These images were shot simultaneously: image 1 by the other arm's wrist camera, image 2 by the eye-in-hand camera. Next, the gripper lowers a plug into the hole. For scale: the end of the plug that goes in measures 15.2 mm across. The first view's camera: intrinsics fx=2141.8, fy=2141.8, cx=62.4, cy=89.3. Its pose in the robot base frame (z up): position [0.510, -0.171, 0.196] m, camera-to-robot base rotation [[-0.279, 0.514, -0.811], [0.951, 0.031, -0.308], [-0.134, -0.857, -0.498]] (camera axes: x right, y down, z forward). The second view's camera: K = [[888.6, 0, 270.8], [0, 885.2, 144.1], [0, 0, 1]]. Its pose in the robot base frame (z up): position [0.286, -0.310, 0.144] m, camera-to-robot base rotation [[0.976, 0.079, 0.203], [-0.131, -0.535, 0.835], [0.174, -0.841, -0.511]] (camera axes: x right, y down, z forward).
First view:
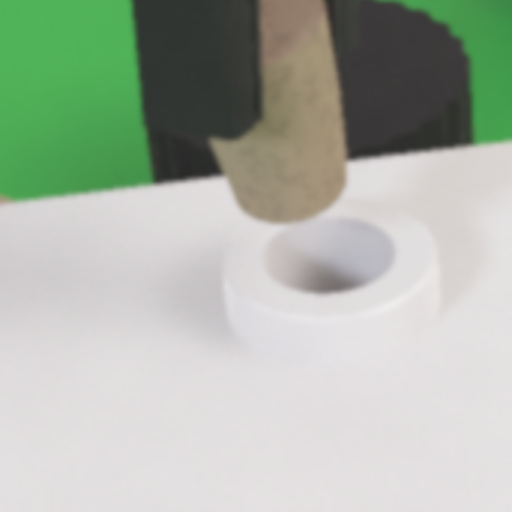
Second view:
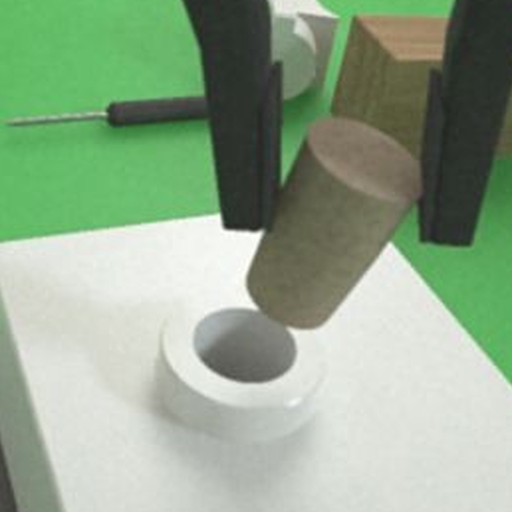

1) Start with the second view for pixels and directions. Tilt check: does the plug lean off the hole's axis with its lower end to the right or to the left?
left
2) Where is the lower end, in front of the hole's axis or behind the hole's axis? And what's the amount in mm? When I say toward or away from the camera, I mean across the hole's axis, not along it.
2 mm in front
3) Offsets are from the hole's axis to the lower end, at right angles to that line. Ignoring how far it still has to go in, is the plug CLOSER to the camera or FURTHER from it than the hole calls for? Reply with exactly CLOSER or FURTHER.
CLOSER
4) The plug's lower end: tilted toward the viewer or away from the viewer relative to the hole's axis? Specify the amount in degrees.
0 degrees
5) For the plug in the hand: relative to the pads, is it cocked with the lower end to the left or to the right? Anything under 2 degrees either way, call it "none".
left
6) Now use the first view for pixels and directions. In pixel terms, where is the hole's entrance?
(328, 254)
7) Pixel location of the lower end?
(290, 182)
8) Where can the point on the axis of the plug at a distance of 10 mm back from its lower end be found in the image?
(273, 117)
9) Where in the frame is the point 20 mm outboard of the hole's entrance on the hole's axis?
(315, 106)
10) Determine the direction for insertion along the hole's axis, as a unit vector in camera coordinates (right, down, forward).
[0.13, 0.86, 0.50]
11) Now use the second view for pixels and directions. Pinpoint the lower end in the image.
(288, 293)
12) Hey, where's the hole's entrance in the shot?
(245, 343)
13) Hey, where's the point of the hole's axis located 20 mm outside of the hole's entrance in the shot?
(268, 235)
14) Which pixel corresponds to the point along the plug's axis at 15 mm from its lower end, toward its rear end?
(334, 213)
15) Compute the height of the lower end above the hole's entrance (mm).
12
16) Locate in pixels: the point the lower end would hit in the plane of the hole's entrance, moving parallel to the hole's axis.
(273, 358)
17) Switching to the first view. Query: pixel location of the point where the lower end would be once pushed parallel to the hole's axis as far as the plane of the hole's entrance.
(299, 272)
